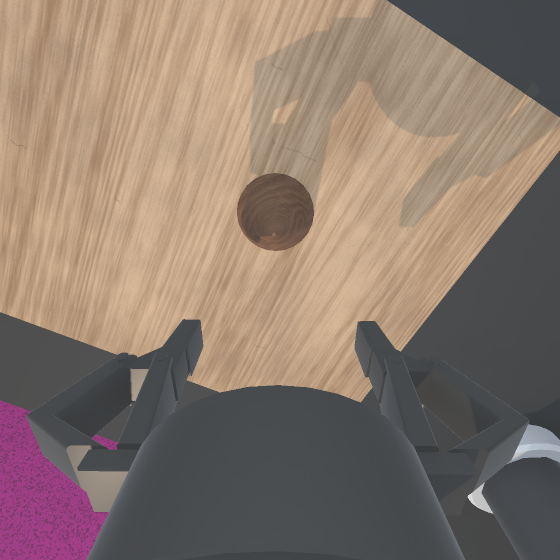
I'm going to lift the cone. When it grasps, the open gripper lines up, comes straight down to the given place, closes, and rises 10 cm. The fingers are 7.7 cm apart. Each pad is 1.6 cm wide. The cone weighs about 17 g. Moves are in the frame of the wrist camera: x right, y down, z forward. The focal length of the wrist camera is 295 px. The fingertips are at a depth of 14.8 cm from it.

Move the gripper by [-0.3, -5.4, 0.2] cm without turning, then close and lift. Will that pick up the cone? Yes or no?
Yes

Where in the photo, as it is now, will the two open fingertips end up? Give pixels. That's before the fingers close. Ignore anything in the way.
[196, 225] and [348, 226]

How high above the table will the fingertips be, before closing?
2.9 cm
